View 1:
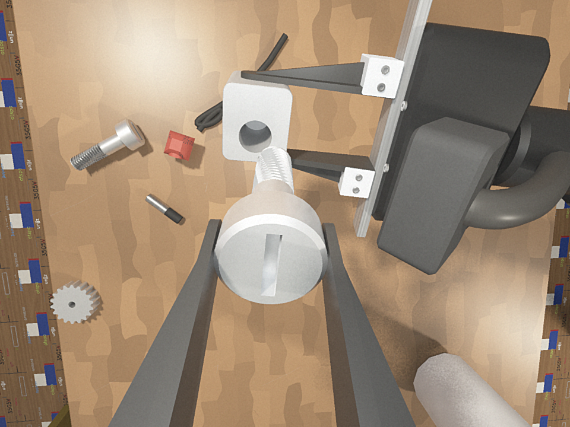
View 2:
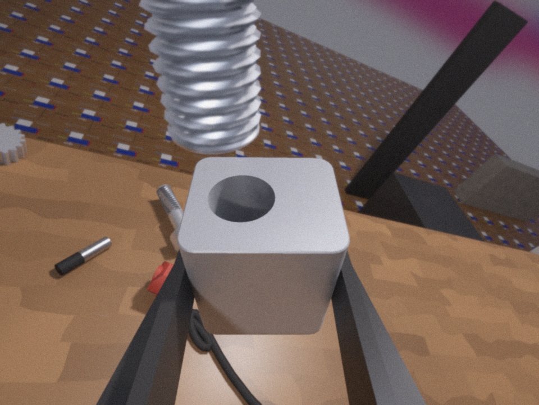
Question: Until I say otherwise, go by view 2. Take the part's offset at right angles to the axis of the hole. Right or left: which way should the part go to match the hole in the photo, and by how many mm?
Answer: Right, 4.2 mm
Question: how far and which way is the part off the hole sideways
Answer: 4.2 mm left
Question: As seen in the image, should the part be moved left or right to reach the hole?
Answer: Right
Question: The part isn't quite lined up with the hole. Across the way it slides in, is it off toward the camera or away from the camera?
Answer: toward
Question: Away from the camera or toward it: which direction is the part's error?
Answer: Toward the camera.
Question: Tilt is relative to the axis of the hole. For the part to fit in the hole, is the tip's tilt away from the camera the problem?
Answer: No
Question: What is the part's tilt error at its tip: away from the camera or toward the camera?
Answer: The tip is off by 3° toward the camera.
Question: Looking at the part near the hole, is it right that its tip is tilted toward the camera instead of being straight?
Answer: Yes
